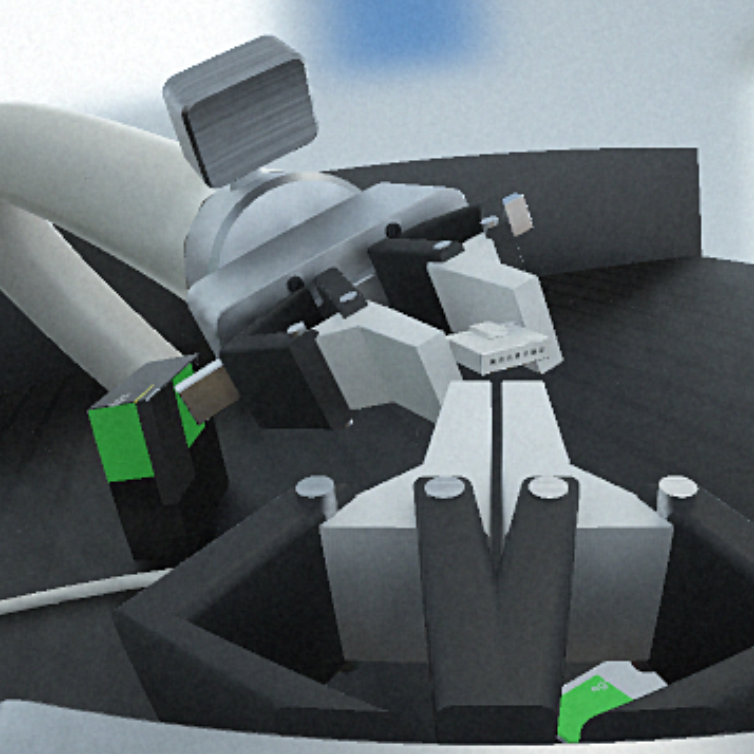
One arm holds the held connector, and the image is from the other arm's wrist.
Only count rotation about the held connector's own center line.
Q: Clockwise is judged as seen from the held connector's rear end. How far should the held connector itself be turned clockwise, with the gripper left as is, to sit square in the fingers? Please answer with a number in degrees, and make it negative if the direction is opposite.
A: 18
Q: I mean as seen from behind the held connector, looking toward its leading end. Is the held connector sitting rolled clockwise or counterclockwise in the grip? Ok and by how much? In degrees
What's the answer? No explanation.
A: 18 degrees counterclockwise
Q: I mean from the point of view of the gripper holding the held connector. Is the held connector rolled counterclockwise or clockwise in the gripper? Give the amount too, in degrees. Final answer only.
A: 18 degrees counterclockwise
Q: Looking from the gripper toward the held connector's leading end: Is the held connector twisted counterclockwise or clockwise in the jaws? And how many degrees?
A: 18 degrees counterclockwise
